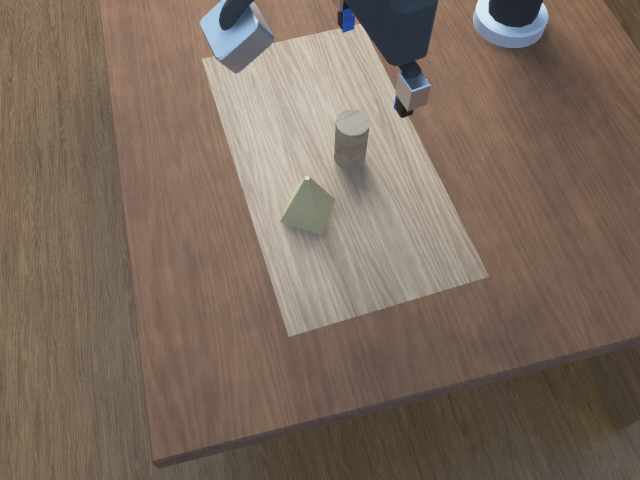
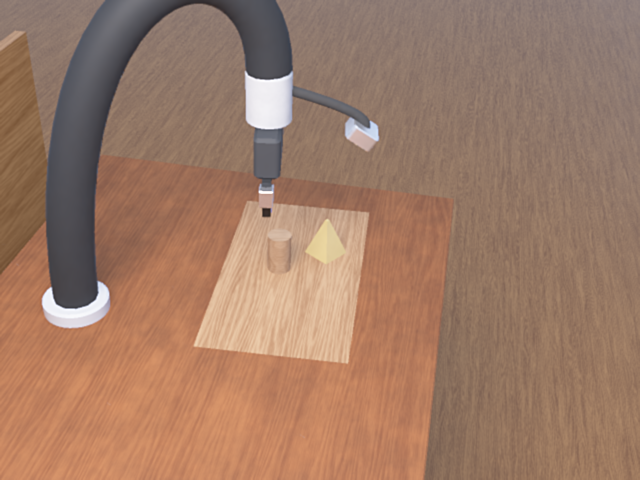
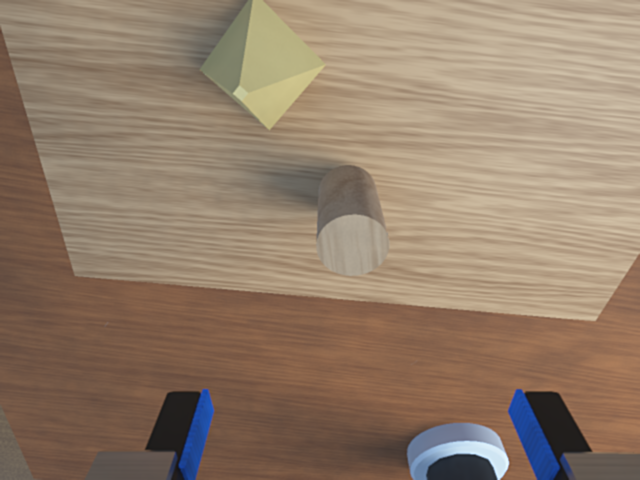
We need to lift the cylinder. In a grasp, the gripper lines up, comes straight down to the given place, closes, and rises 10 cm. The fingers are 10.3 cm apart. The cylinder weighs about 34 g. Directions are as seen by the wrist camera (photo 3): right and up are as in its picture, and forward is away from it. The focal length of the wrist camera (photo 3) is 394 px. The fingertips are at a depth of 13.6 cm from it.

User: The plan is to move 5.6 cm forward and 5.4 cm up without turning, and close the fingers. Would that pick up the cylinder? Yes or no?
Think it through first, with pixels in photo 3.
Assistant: Open fingertips: (242, 243) and (454, 241)
Their height above the table: 5.4 cm
Way in: clear.
The fingers overlap it by 0.6 cm from their tips.
Width at the pads: 3.3 cm
Once gripped, the pads press on it head-on.
Weight: about 34 g
Center of mass: (349, 216), 0.1 cm horizontally from the middle of where it's gripped
The pads can hold that.
Answer: Yes
